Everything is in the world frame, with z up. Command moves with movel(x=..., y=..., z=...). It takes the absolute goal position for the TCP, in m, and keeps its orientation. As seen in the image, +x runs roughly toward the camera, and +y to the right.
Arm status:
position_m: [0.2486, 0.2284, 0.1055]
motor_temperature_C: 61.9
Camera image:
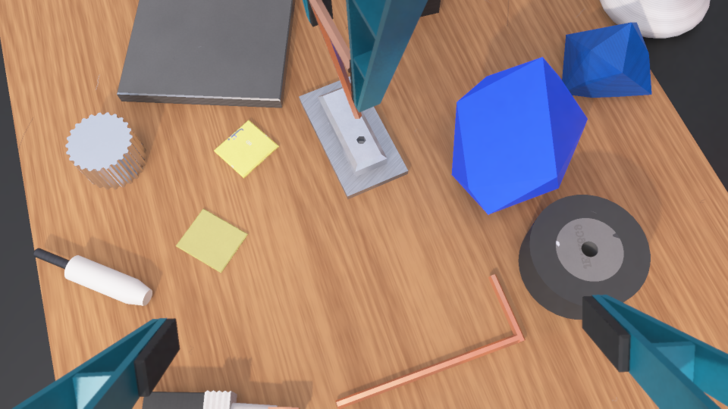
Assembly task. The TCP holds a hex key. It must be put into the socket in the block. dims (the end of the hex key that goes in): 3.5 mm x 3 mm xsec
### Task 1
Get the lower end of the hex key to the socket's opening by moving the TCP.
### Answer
movel(x=0.2470, y=0.2293, z=0.0823)

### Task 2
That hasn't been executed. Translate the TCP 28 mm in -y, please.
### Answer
movel(x=0.2486, y=0.2004, z=0.1055)
